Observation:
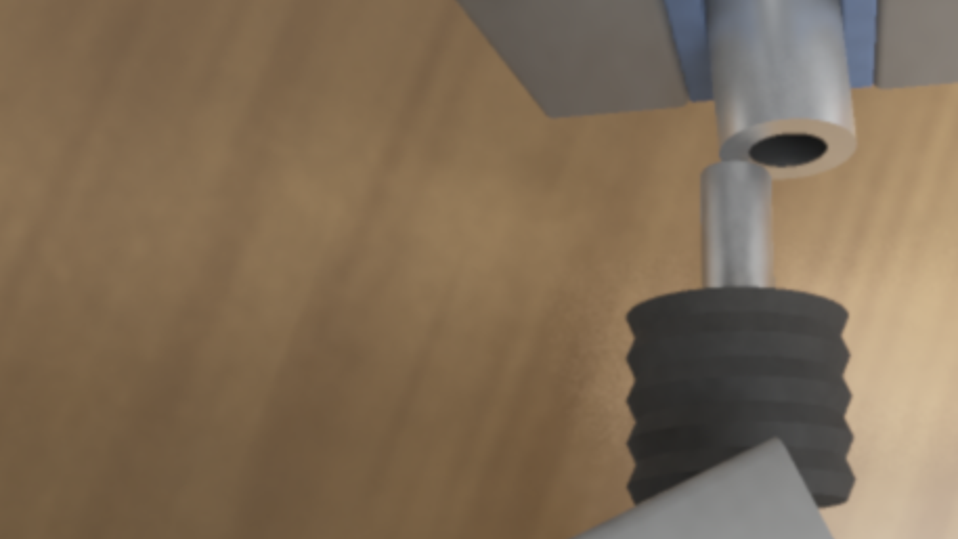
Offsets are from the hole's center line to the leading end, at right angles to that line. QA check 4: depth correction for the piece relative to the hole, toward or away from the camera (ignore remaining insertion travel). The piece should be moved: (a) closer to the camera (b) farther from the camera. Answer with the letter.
a

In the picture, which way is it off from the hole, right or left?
left

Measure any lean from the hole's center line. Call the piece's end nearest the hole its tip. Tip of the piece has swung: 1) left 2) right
2

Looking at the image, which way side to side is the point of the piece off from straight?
Right
